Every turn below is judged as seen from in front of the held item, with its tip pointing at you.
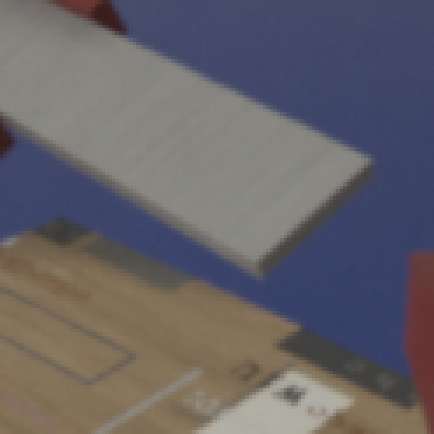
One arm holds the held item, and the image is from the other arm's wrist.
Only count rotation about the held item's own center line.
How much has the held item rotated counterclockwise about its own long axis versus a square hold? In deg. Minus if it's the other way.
-6
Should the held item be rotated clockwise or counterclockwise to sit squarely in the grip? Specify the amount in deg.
Counterclockwise, 6 degrees
